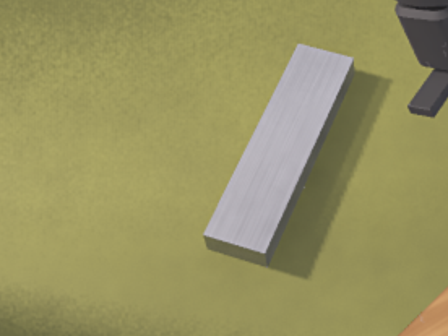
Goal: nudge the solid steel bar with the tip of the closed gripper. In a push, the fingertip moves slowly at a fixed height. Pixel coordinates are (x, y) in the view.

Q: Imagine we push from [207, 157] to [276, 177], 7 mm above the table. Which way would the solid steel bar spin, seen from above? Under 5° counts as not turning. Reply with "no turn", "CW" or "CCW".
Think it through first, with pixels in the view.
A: In the view, it goes mostly right.
The center of mass is at [283, 149].
The push's line passes below the center of mass.
Pushing right, below the center of mass, turns it counterclockwise.
Answer: CCW
